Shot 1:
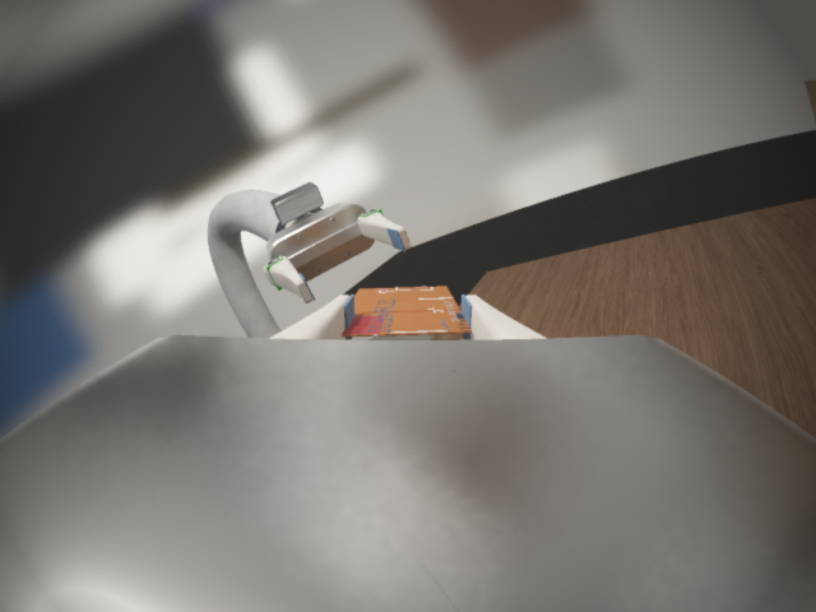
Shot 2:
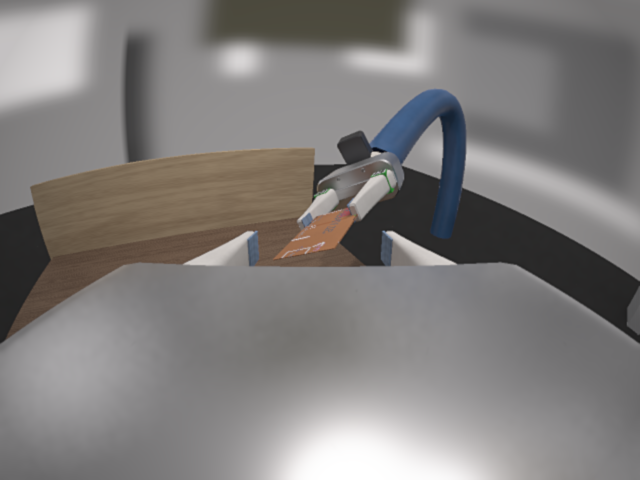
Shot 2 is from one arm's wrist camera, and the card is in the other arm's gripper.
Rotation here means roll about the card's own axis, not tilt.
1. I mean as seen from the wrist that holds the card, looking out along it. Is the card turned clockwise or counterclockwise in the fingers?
counterclockwise

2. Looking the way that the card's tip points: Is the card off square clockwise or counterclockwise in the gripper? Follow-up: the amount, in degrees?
counterclockwise, 2 degrees
